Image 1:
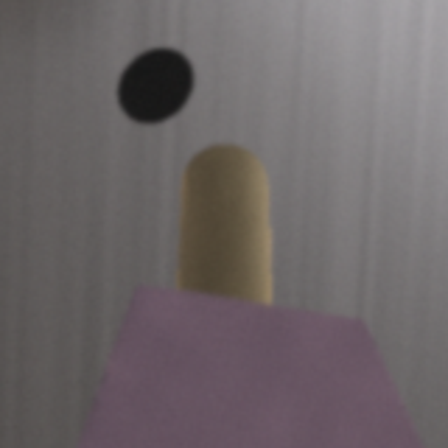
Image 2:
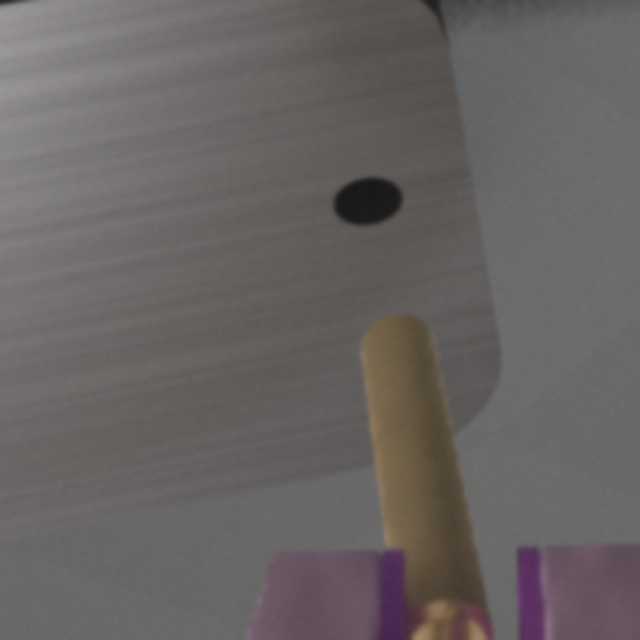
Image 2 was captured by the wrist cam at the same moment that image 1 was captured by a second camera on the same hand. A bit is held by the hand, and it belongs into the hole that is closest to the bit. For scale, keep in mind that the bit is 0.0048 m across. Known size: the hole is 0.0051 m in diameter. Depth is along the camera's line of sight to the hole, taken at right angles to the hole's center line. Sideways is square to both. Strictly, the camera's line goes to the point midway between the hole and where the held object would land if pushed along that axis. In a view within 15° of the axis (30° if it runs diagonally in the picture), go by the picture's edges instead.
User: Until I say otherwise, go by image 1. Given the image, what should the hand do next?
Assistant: Swing the bit's rear end 17 deg to the right and 14 deg away from the viewer, pivoting on its leading end. Shift the bit 0.1 cm away from the viewer. Then push it straight in.
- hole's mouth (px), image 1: (156, 85)
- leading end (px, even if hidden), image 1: (224, 180)
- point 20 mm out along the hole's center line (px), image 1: (282, 264)
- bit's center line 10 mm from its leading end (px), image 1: (223, 277)
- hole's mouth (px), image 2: (368, 201)
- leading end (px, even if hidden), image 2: (397, 343)
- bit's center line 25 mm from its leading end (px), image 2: (440, 603)
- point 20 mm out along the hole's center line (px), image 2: (400, 449)
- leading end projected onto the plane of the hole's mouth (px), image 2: (377, 196)
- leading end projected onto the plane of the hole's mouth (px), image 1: (150, 75)
